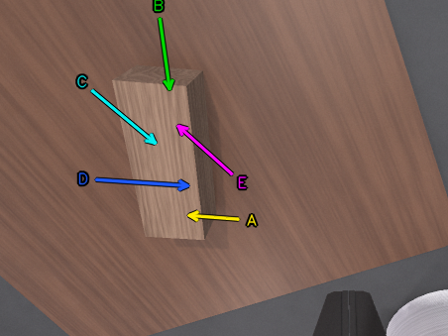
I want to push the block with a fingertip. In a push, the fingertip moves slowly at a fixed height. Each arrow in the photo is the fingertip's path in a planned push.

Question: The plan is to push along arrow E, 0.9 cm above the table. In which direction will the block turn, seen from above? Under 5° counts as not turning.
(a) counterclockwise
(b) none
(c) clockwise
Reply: a
